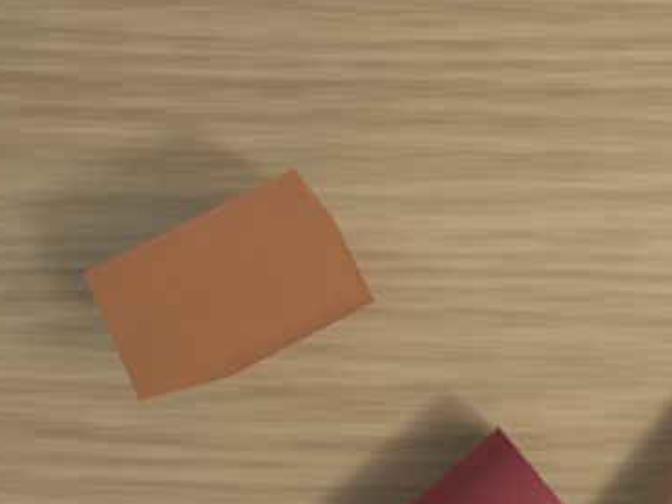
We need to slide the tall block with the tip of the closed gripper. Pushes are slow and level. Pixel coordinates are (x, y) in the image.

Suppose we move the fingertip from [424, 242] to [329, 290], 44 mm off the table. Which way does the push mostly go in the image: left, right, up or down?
left

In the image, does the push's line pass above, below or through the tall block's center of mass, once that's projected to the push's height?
Below it

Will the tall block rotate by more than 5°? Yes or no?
Yes
